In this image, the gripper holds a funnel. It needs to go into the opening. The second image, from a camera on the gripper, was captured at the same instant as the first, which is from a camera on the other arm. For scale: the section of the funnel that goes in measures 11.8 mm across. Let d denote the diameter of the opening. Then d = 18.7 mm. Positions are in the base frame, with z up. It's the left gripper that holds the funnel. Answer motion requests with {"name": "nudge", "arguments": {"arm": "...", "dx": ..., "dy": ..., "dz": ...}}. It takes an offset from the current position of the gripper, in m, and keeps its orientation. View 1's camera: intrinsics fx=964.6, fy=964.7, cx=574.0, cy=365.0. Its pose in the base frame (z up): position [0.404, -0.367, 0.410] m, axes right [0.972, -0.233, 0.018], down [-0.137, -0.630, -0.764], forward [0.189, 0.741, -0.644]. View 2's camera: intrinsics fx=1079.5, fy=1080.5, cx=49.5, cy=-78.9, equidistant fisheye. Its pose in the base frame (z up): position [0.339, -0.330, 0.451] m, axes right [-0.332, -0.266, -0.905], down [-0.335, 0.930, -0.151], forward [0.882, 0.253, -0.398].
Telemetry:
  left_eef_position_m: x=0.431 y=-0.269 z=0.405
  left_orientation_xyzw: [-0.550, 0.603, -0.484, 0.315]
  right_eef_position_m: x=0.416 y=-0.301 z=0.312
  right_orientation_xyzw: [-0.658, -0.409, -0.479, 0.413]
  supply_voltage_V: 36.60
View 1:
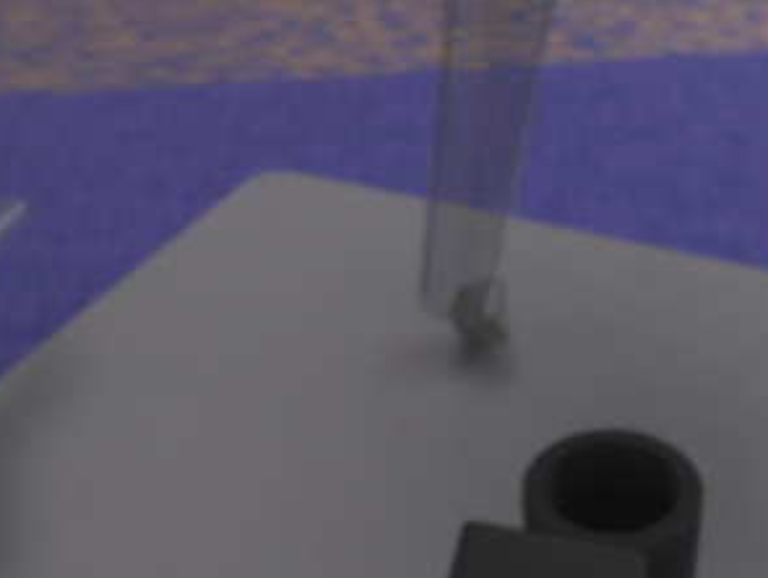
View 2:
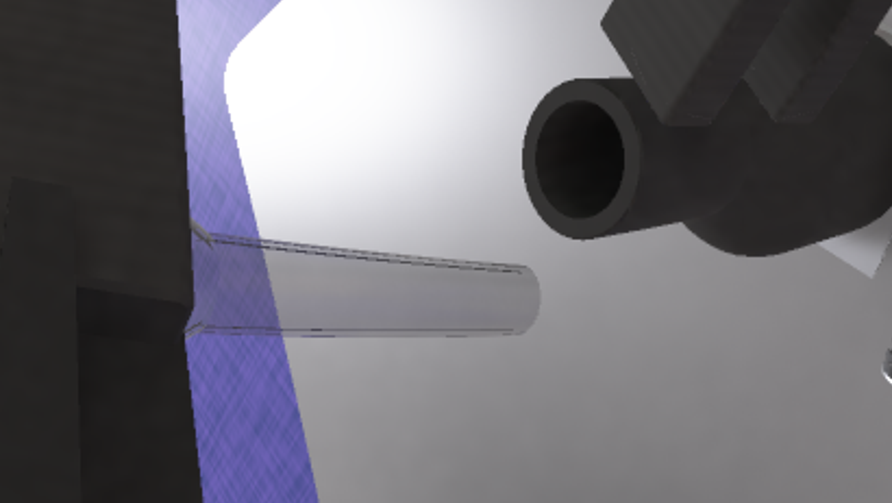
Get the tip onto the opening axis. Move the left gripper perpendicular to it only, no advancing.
{"name": "nudge", "arguments": {"arm": "left", "dx": 0.019, "dy": -0.009, "dz": 0.001}}
